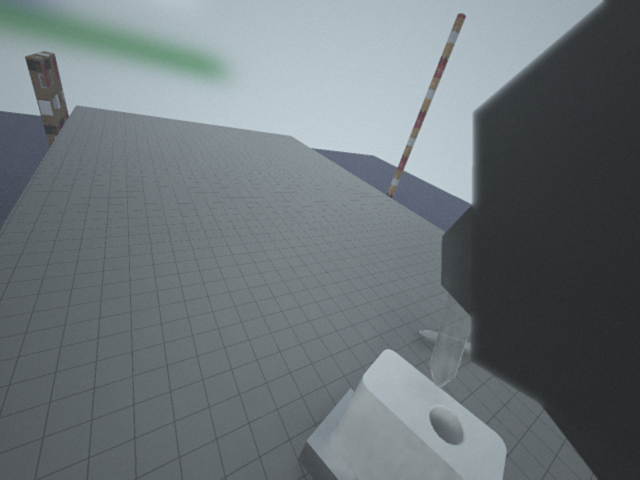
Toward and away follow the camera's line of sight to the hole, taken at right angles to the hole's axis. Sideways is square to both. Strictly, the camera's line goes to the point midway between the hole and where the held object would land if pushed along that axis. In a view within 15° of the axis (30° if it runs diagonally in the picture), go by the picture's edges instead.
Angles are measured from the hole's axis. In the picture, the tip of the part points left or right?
right
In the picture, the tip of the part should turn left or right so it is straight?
left
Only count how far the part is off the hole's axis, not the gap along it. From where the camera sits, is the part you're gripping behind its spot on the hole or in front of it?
Behind
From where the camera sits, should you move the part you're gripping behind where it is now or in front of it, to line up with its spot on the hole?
In front
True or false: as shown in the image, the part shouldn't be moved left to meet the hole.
True
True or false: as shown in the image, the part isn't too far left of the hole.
False
